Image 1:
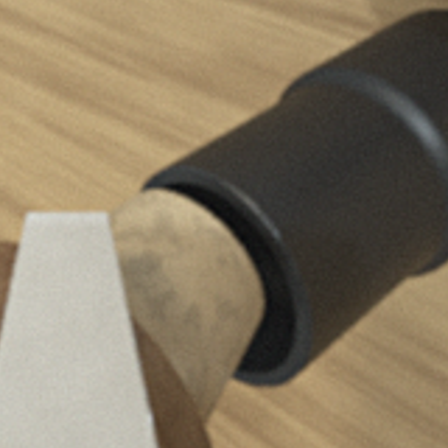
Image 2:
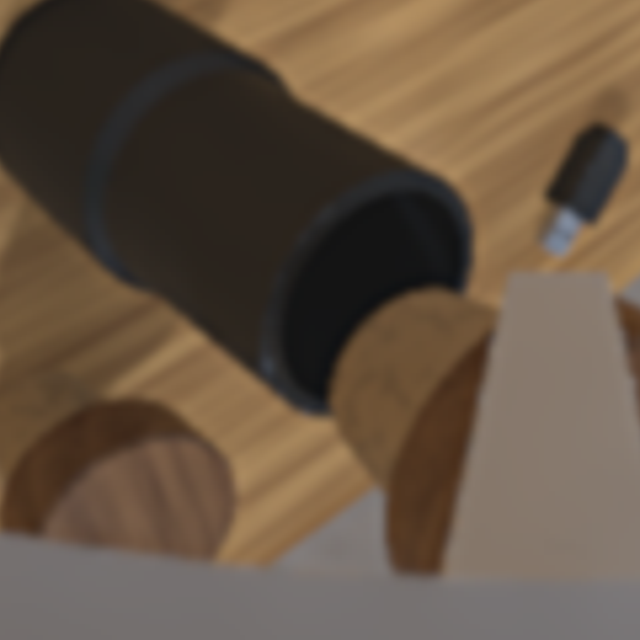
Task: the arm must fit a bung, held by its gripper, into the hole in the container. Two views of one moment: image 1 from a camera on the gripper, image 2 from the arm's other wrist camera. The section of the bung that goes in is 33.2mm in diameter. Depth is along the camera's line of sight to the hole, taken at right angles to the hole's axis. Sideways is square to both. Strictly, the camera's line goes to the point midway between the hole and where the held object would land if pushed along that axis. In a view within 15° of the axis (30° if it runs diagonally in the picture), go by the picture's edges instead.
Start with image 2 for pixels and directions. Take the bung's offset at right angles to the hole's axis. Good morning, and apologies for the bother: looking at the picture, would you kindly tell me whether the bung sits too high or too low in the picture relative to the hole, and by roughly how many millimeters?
Too low, by 6.5 mm
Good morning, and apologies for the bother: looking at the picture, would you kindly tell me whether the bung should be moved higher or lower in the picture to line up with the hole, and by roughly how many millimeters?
Higher, by 6.5 mm
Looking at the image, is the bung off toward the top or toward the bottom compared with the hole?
It's off toward the bottom of the image.
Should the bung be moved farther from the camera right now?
No
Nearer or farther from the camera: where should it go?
nearer
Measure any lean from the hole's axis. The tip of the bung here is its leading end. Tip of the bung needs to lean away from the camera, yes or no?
No
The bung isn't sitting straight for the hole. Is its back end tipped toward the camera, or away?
Toward
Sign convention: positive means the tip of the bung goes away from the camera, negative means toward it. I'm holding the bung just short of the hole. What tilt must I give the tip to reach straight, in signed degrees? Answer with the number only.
-11
